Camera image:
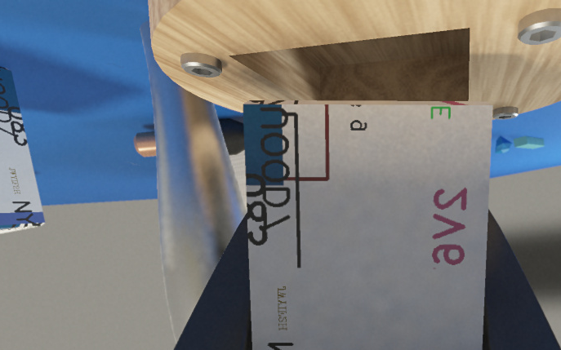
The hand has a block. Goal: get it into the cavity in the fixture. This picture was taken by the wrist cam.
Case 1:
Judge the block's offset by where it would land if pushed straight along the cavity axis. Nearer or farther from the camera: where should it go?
farther
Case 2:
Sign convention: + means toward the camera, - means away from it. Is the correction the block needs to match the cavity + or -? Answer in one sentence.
The correction is -.
